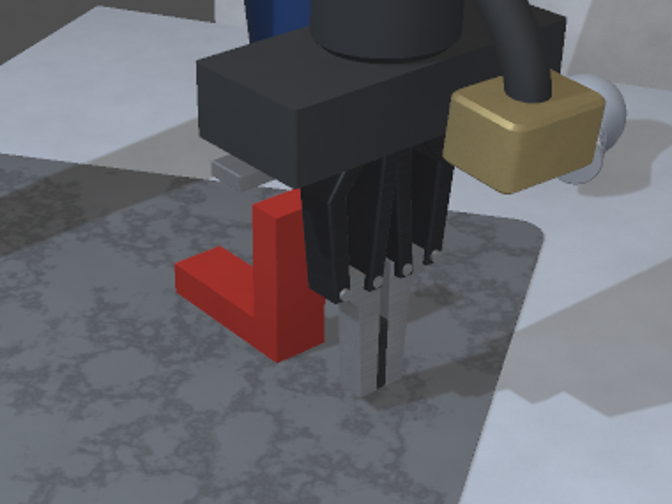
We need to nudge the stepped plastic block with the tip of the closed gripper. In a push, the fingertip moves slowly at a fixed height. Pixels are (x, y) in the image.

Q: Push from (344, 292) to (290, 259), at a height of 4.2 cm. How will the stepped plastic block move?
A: It slides along with almost no turn.
